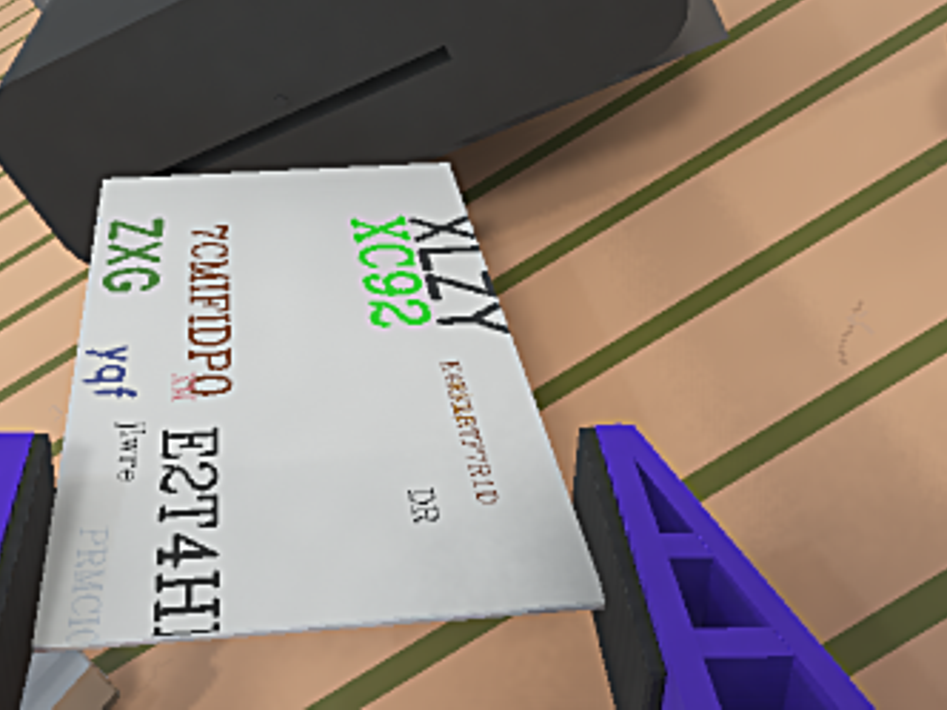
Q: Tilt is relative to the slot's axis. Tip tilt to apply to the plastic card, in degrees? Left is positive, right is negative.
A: -8.2°
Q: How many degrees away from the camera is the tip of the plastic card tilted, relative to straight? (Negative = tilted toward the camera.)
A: 6.8°
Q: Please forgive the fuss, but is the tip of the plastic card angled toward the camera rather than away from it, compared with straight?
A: No
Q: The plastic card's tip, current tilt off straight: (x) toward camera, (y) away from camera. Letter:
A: y
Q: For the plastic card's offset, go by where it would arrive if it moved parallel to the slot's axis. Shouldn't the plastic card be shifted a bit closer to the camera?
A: Yes
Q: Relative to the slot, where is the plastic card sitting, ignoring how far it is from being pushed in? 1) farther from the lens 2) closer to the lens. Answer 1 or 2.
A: 1
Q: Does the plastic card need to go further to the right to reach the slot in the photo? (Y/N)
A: Y
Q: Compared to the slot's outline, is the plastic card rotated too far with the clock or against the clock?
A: with
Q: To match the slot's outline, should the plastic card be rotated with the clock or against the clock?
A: against
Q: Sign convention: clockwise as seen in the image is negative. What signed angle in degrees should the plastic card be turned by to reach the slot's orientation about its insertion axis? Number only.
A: 29.0
